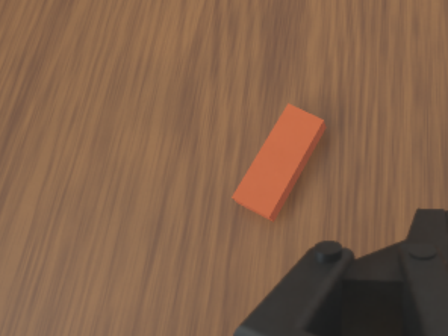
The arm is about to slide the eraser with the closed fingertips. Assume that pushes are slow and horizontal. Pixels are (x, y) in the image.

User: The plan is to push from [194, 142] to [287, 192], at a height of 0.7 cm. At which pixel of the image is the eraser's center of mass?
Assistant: [281, 160]

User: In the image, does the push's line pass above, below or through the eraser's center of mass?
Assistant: Below it

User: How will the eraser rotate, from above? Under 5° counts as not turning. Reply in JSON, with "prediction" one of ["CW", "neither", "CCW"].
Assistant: {"prediction": "CCW"}
